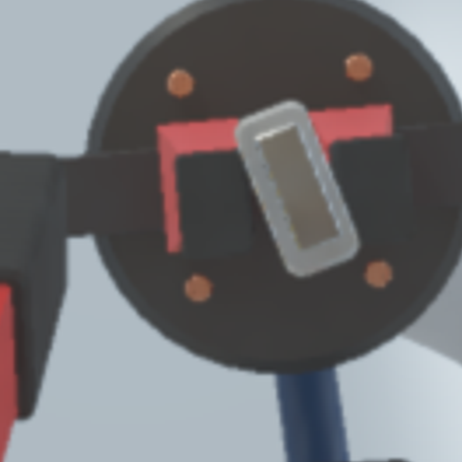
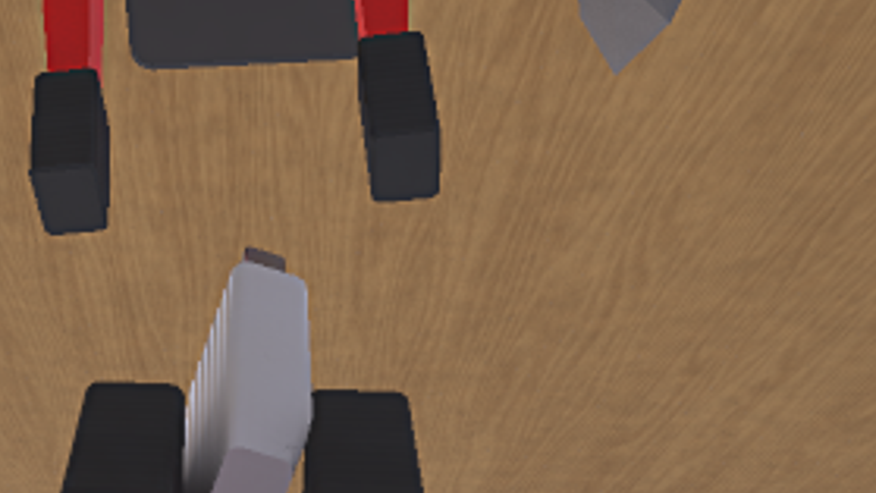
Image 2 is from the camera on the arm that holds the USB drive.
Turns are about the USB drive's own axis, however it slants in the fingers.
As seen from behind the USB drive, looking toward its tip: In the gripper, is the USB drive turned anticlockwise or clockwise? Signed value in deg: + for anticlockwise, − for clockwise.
-17
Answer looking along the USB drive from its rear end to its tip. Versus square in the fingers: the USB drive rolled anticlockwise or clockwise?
clockwise
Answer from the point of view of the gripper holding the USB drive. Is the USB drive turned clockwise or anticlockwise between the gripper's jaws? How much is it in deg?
clockwise, 17°
